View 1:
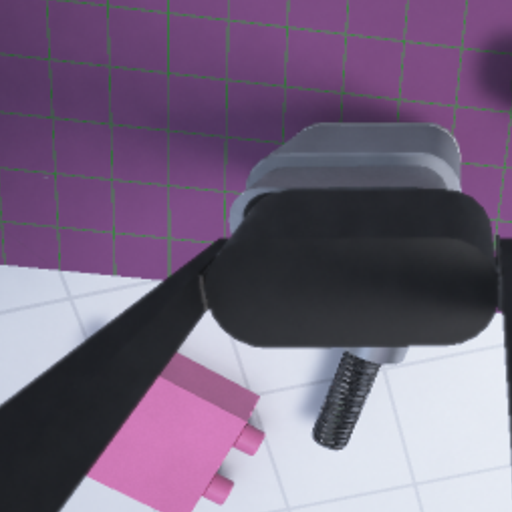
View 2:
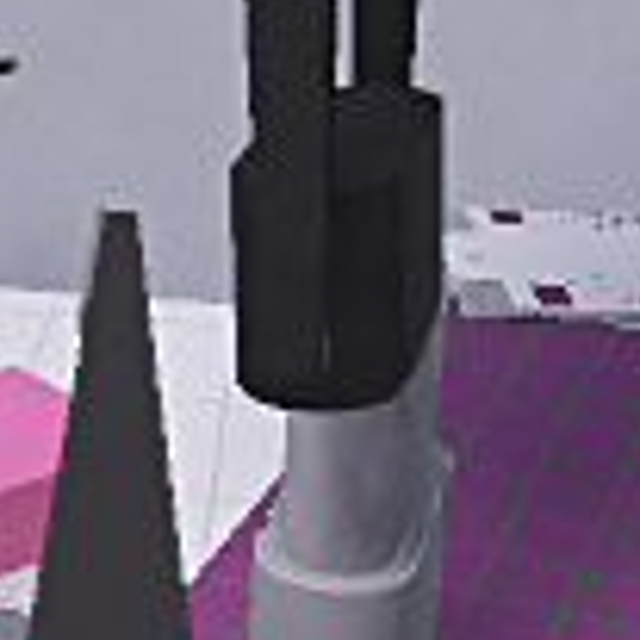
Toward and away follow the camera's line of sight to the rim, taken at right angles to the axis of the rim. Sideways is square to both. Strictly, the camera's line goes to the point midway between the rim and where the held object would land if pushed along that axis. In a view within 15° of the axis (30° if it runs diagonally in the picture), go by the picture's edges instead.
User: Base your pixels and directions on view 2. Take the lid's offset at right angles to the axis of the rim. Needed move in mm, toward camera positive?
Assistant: -5.6 mm

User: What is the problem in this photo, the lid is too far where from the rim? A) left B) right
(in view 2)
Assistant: A

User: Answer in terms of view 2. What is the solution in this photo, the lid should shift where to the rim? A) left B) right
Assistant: B

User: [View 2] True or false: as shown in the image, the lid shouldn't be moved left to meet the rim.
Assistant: True

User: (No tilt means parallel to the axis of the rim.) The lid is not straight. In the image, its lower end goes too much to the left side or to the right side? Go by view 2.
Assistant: right

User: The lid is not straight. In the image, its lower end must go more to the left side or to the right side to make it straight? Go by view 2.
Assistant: left
